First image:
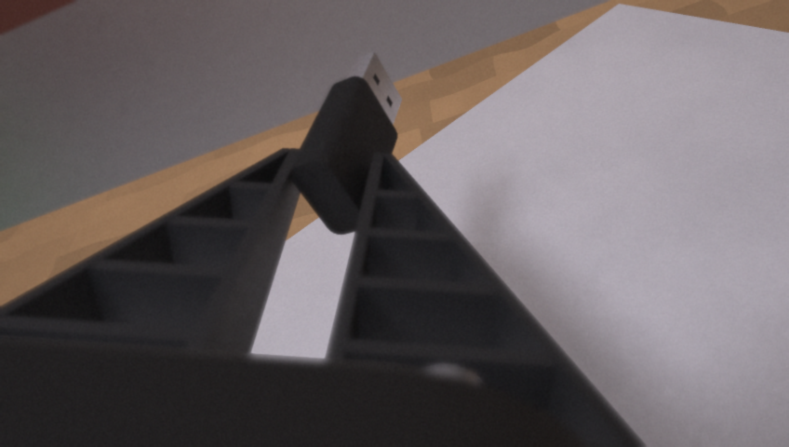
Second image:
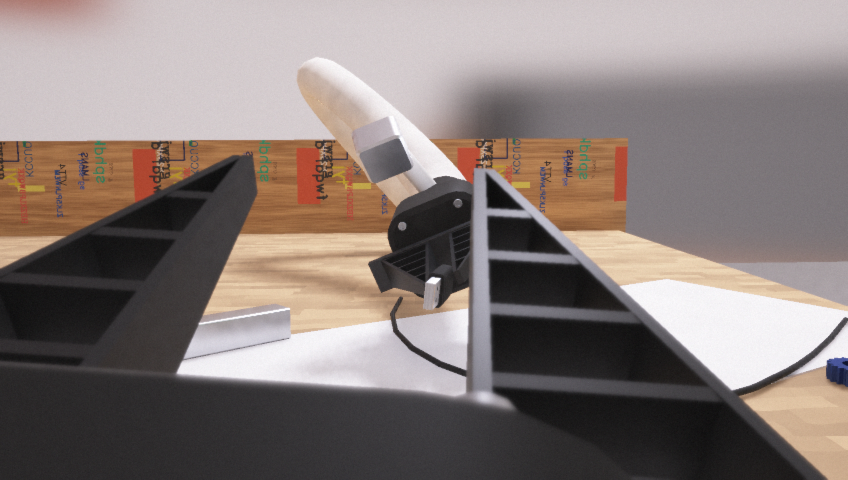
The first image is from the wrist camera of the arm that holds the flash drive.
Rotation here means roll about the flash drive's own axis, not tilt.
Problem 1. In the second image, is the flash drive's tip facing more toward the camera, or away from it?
toward
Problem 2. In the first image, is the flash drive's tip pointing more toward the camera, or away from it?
away
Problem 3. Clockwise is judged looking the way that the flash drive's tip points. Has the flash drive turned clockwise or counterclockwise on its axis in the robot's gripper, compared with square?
counterclockwise
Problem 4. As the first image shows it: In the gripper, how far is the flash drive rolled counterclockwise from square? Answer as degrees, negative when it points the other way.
29.6
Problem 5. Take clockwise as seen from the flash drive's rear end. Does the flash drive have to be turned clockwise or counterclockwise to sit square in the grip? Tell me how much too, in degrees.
clockwise, 29.6°
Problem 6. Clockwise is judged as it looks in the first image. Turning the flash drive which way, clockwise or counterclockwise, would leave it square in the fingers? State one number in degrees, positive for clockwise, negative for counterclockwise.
29.6
